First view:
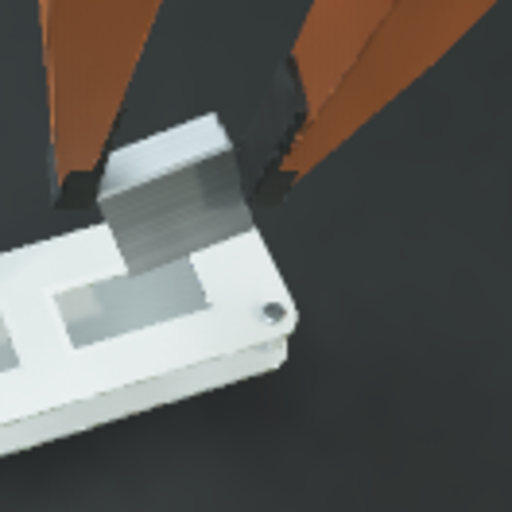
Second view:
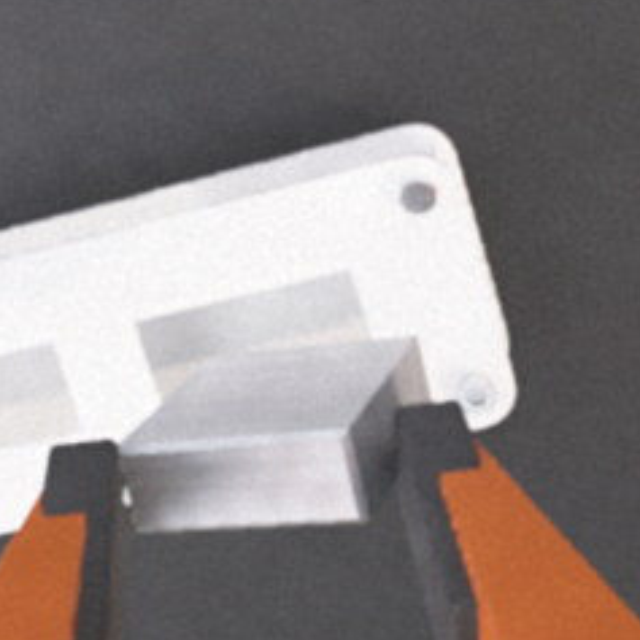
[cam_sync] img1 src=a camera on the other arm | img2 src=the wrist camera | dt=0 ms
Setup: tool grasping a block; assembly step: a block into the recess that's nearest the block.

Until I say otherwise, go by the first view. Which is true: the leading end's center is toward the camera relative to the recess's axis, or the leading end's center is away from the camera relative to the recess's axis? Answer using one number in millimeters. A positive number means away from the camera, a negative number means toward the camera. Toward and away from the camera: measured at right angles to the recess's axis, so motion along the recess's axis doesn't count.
5.6
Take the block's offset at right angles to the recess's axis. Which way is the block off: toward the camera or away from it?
Away from the camera, 5.6 mm.
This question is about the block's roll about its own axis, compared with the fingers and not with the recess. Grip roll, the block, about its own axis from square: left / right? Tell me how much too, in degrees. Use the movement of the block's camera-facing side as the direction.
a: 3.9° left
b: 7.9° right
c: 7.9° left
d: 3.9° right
b
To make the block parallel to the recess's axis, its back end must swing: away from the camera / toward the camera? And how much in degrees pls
0.3° toward
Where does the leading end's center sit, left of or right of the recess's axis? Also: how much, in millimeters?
10.7 mm right
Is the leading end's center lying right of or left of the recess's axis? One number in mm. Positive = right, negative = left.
10.7
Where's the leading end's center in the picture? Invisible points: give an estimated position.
(185, 238)
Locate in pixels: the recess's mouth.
(132, 299)
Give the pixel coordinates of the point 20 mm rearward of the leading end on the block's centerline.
(166, 183)
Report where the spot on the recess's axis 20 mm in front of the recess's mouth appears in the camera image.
(134, 251)
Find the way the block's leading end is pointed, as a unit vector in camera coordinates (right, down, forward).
[0.25, 0.41, 0.88]
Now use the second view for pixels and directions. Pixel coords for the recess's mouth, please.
(254, 345)
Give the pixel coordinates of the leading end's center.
(323, 381)
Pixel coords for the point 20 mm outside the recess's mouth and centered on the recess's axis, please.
(235, 409)
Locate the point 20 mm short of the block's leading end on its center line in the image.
(268, 446)
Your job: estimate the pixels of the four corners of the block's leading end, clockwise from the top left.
(223, 358), (414, 339), (429, 405), (238, 420)
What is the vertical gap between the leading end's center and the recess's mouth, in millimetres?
18.6
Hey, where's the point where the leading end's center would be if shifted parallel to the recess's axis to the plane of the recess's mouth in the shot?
(332, 323)
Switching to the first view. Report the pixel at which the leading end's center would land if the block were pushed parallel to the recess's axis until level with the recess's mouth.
(180, 282)
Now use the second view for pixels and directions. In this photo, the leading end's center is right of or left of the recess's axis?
right
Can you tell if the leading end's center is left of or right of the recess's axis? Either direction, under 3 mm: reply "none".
right
